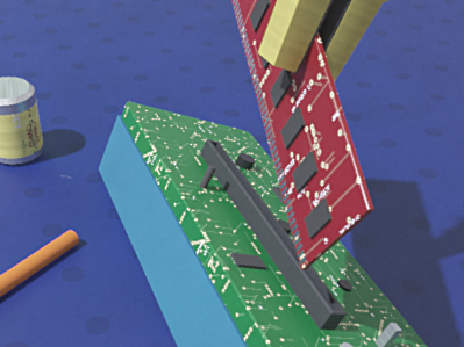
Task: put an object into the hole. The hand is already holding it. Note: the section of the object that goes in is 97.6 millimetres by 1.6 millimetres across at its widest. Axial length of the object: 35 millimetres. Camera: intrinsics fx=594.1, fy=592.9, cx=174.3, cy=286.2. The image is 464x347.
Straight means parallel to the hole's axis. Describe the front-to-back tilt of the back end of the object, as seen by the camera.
Leaning toward the camera
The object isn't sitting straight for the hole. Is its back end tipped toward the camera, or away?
Toward
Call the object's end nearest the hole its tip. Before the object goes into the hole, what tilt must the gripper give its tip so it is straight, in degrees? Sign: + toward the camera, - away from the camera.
+30°
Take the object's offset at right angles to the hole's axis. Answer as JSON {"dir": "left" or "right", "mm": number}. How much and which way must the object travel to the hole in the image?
{"dir": "right", "mm": 14.1}
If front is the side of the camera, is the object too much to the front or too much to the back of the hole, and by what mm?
Too much to the front, 13.3 mm.
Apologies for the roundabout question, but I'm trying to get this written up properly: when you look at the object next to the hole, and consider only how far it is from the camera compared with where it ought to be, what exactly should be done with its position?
Move it farther from the camera
